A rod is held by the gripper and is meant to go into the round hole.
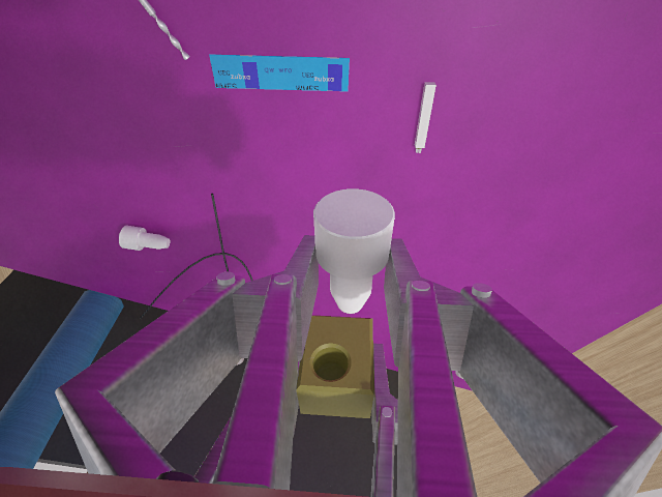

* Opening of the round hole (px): (330, 361)
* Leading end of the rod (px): (350, 303)
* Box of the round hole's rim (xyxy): [312, 345, 348, 378]
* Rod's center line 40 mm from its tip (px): (353, 228)
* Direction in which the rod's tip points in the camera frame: [0.01, 0.73, 0.69]
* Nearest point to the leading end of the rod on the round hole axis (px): (328, 301)
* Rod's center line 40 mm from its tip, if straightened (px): (353, 229)
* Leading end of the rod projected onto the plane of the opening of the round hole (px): (347, 363)
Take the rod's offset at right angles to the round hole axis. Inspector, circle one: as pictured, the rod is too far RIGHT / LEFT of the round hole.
Right
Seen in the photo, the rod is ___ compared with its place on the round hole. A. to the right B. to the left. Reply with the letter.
A
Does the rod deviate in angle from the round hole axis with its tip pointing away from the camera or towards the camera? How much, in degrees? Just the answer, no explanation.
0°
